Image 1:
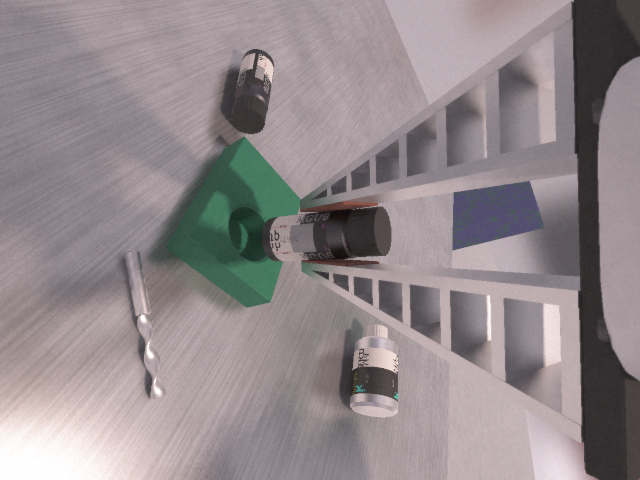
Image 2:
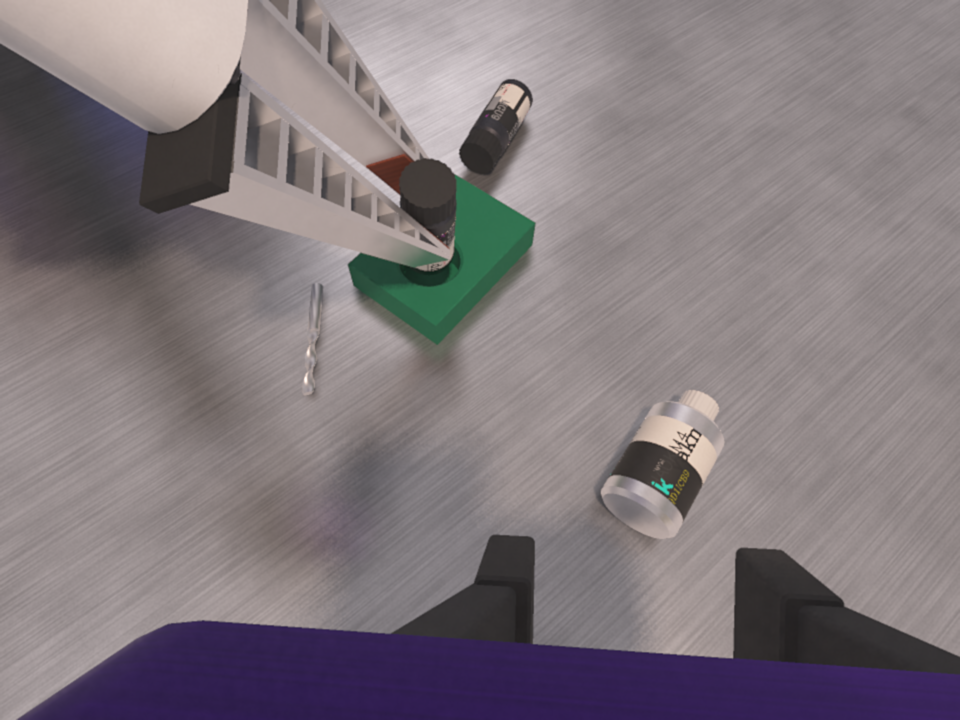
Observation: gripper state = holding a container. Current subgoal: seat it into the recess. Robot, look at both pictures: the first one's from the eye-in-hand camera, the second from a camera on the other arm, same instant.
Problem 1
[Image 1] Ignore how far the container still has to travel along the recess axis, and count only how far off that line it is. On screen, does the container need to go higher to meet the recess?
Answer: Yes

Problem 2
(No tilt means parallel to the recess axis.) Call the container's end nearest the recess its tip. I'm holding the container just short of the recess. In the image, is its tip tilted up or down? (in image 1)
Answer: Up

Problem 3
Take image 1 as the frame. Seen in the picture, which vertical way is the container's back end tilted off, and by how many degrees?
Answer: Down, 12°
